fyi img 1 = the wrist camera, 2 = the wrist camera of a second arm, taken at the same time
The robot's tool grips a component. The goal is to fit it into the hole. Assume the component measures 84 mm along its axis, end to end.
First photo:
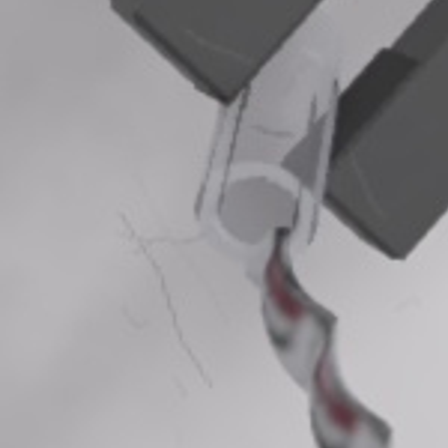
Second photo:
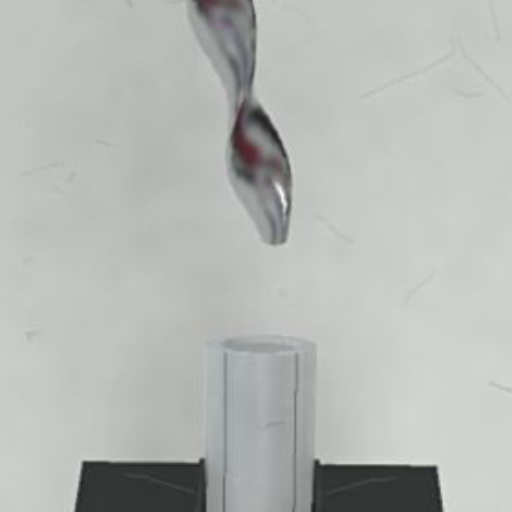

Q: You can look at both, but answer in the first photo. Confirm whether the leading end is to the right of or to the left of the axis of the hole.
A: right
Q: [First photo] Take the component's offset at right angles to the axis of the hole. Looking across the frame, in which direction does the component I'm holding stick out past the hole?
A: To the right.
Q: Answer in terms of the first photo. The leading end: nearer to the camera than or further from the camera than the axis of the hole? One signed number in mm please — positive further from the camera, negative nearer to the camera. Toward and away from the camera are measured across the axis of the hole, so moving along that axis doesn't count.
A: -4
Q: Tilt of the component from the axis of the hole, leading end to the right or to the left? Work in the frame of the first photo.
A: left
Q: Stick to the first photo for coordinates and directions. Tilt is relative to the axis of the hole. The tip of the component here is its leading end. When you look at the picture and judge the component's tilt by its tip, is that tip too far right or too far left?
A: The tip is too far left.
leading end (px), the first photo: (267, 253)
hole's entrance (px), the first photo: (256, 215)
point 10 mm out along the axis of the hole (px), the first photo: (244, 276)
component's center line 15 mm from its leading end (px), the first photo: (312, 349)
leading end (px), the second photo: (274, 235)
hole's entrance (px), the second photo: (260, 344)
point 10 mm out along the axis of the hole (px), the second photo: (262, 249)
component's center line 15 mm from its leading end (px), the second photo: (240, 91)
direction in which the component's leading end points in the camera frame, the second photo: [0.22, 0.89, 0.40]
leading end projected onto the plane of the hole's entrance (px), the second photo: (272, 352)
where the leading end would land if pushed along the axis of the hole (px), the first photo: (281, 180)
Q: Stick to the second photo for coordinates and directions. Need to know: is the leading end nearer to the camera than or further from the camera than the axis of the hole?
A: nearer
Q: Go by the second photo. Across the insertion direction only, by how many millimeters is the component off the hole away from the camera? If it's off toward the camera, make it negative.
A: -4 mm
